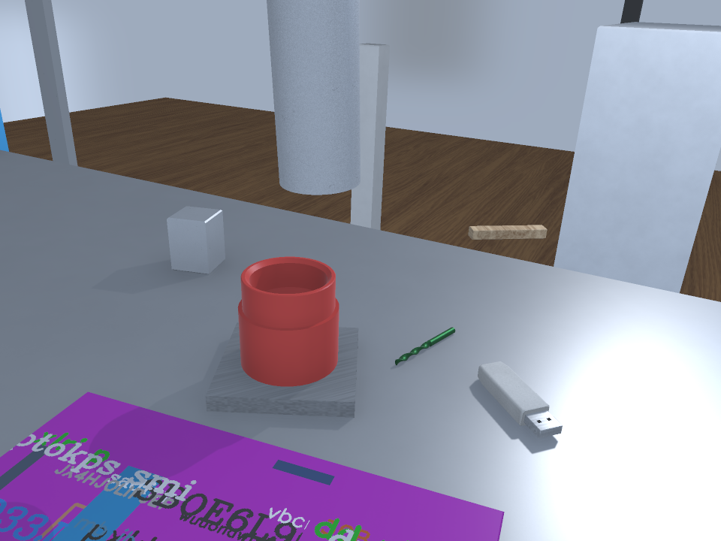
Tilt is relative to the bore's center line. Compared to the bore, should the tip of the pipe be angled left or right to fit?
Left.

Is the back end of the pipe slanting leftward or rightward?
It slants leftward.

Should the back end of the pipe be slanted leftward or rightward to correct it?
It should be slanted rightward.

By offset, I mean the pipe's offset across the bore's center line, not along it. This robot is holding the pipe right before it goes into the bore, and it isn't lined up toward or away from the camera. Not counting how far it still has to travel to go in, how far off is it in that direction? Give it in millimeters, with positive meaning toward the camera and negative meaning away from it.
-2.6 mm

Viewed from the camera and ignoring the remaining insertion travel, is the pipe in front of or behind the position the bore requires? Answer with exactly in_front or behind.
behind

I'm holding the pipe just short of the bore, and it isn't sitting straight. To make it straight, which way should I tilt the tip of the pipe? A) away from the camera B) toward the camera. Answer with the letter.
B

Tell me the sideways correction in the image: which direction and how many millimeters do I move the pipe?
Left, 14.7 mm
